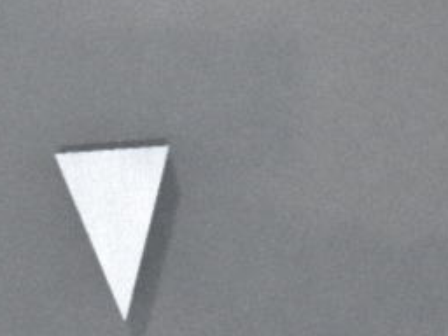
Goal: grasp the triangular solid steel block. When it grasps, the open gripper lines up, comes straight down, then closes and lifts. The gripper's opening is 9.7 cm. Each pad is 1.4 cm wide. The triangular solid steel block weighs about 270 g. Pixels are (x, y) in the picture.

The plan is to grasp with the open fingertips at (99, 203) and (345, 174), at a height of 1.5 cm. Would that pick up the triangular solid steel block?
No
